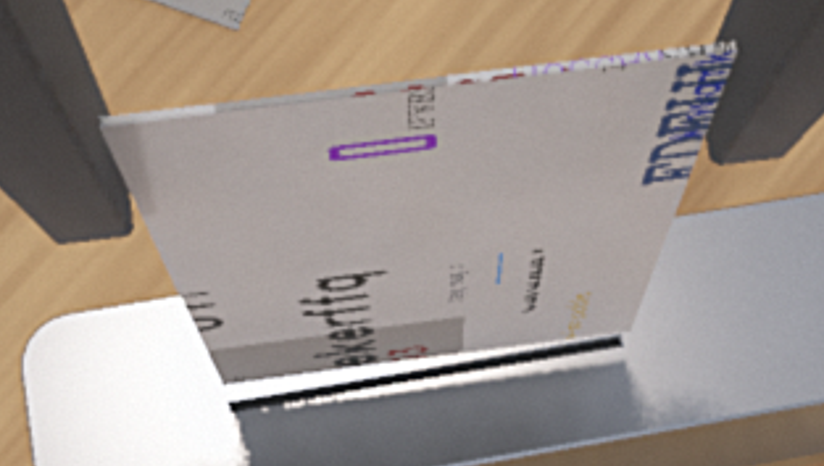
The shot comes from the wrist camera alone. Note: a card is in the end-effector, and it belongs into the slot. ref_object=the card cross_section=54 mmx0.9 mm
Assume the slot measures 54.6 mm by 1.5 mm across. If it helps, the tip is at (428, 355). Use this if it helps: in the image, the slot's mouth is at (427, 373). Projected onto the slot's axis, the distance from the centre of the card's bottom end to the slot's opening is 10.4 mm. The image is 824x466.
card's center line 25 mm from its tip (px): (427, 299)
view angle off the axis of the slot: 12°
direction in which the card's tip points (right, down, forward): [-0.06, 0.28, 0.96]
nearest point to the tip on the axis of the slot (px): (429, 356)
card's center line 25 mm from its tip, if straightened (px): (433, 309)
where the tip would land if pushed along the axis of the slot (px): (426, 372)
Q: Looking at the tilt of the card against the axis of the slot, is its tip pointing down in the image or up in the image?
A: down
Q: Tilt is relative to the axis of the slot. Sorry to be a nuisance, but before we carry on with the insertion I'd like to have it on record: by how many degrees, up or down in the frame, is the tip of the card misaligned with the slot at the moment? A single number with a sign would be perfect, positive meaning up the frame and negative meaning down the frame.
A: -3°
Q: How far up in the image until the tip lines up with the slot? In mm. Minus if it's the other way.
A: -0.1
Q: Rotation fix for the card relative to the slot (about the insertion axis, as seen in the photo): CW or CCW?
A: CCW
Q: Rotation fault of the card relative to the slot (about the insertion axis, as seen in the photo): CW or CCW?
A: CW
